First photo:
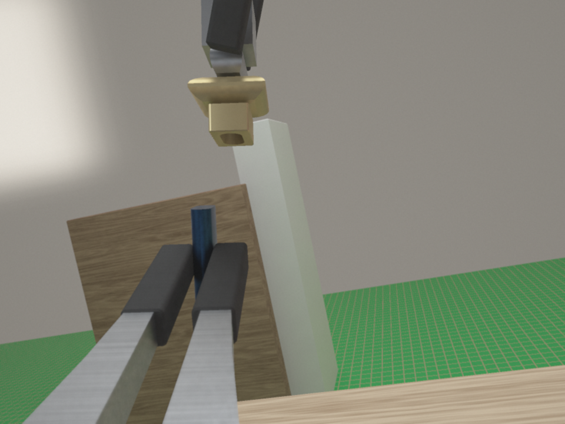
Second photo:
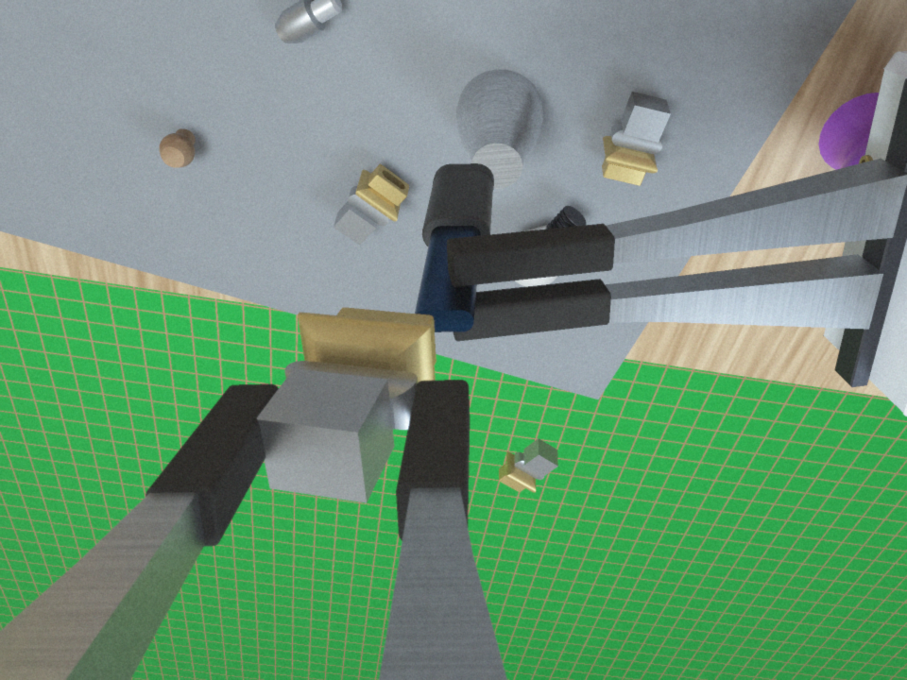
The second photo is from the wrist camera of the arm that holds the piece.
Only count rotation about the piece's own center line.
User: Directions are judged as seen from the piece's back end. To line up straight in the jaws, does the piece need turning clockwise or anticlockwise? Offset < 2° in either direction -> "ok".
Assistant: ok

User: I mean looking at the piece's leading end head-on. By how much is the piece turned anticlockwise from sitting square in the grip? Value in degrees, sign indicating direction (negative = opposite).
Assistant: 0.0
